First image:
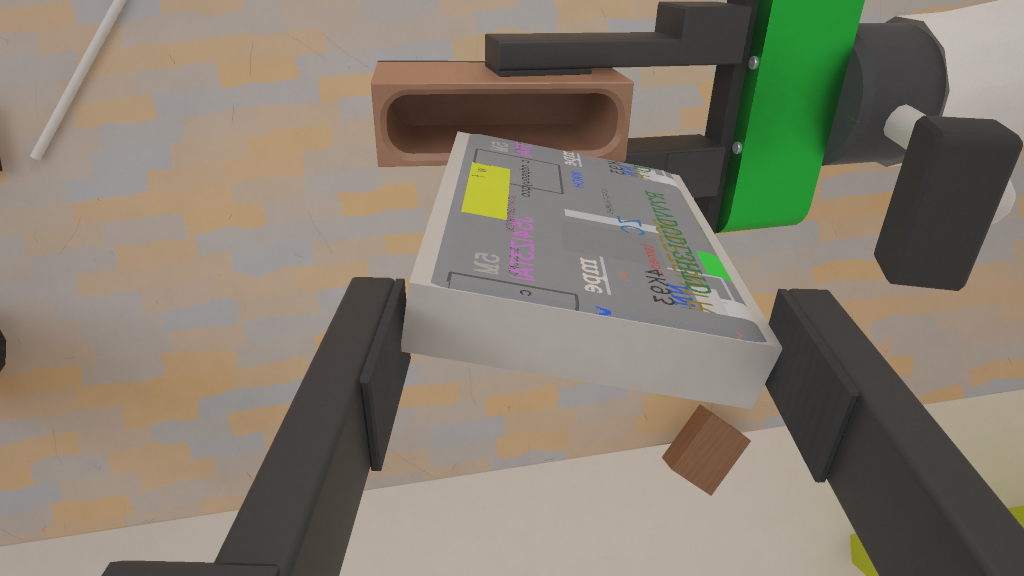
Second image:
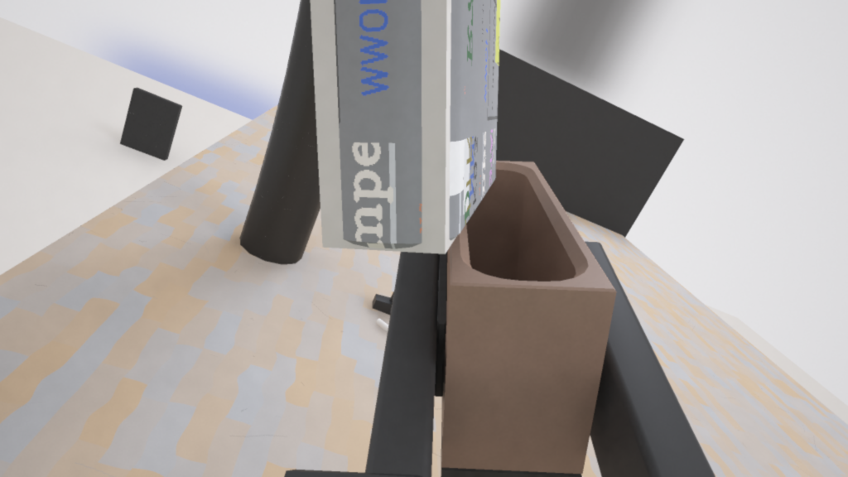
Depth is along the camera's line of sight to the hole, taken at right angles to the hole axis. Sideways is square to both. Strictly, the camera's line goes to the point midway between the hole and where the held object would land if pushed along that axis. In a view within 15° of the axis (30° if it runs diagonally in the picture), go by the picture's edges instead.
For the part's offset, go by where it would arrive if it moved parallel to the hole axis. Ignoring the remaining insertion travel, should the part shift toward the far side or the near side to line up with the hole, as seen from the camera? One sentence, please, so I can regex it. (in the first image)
It should shift toward the near side.
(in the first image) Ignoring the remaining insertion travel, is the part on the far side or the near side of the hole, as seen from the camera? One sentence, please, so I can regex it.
It is on the far side.
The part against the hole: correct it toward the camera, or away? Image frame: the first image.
toward the camera
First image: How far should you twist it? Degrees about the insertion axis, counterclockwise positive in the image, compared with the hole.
+10
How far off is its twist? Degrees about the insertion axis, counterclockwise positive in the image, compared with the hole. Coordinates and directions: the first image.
-10
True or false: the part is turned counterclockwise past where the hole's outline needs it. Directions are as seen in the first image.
False
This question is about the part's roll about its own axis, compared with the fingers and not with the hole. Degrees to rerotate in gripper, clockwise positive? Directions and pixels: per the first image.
-10°
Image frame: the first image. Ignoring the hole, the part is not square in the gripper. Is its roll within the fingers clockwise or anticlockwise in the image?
Clockwise
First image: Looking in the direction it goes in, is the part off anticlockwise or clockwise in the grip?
clockwise
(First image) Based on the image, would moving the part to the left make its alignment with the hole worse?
No
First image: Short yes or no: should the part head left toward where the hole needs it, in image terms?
Yes
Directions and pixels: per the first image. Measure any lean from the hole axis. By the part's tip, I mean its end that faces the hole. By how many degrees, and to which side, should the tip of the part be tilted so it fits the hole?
8° to the left
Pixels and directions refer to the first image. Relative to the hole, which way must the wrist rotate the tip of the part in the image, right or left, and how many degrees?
Left, 8 degrees
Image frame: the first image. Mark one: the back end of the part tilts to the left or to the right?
left
